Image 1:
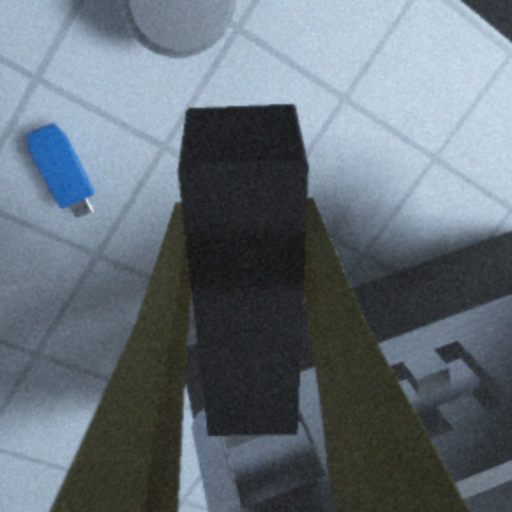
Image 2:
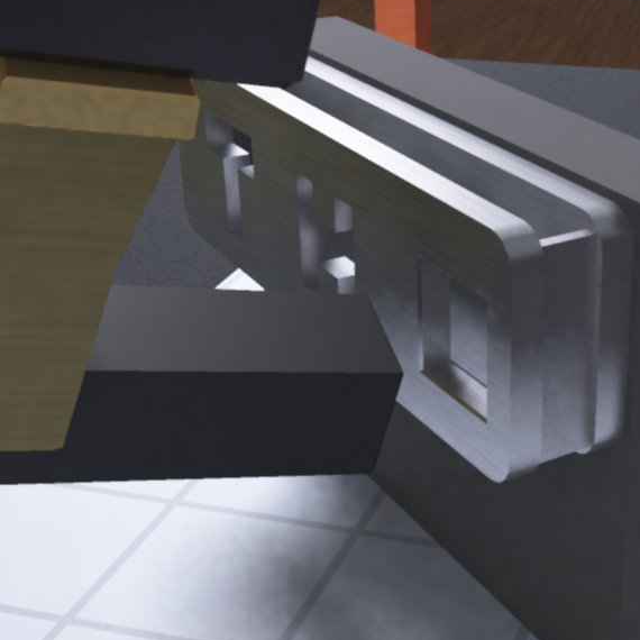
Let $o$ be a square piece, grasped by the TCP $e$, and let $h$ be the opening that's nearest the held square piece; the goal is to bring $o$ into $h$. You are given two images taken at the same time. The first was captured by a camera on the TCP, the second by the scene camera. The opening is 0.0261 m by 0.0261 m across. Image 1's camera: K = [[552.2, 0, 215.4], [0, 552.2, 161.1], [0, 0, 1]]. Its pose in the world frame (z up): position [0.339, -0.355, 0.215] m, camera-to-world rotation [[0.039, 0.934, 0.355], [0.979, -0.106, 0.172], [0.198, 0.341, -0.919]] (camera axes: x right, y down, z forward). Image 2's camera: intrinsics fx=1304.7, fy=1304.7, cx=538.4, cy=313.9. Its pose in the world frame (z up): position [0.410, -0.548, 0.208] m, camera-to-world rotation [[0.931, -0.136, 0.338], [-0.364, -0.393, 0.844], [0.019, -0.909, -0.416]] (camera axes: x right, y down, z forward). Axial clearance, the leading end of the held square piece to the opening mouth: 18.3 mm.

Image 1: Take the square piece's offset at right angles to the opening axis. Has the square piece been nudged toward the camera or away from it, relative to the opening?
Away from it
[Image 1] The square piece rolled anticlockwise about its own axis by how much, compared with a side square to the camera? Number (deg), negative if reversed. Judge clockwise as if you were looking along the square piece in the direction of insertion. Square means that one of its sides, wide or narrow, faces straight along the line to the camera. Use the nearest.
0
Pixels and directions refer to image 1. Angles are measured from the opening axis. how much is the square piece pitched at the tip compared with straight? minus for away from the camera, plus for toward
-12°
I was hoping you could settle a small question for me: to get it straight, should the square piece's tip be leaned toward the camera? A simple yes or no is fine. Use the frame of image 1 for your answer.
Yes
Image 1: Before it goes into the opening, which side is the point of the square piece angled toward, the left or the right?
It's angled toward the left.
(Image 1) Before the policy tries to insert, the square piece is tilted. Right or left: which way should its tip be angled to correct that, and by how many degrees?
Right, 9 degrees
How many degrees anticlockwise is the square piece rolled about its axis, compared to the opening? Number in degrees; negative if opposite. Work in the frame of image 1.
-15
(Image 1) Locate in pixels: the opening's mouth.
(270, 452)
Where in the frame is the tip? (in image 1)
(251, 396)
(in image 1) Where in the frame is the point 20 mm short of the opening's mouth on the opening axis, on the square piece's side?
(255, 405)
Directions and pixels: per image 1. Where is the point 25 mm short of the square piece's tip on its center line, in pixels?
(249, 341)
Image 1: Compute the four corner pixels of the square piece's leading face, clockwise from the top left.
(213, 364), (286, 362), (294, 433), (211, 434)
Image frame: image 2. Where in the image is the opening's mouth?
(451, 337)
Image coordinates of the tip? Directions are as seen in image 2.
(372, 383)
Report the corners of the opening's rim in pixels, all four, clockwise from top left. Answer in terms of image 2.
(418, 257), (485, 301), (485, 420), (420, 370)
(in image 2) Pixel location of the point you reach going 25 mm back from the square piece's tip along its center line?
(247, 382)
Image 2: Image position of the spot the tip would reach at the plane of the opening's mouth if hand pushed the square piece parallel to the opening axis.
(452, 361)
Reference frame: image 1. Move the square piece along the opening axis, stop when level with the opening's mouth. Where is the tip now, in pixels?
(264, 438)
